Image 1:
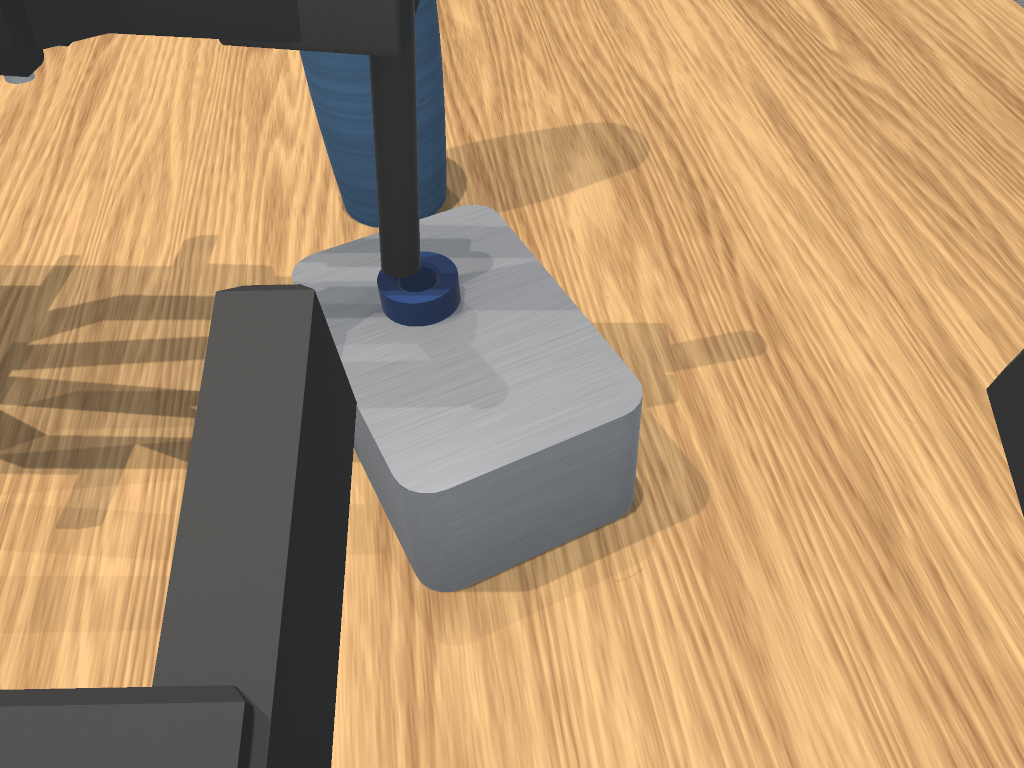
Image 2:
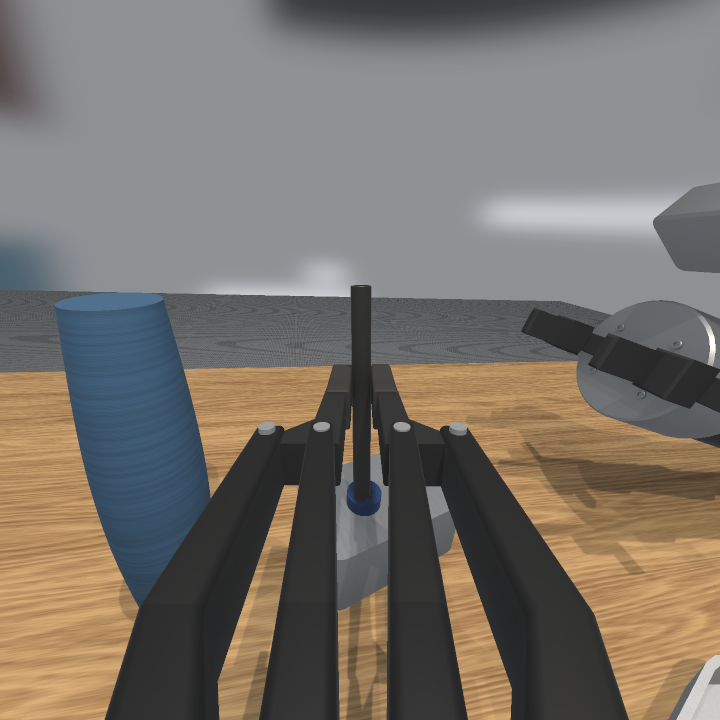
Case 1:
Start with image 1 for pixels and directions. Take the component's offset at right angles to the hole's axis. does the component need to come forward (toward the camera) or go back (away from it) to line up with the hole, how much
forward, 2 mm
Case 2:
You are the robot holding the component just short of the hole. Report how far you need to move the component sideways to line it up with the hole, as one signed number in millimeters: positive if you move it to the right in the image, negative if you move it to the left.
+3 mm
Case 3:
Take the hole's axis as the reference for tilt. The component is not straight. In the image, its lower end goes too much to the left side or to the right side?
left
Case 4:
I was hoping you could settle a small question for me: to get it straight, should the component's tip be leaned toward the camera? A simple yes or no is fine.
No
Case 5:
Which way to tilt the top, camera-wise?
Toward the camera.
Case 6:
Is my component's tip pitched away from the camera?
No.
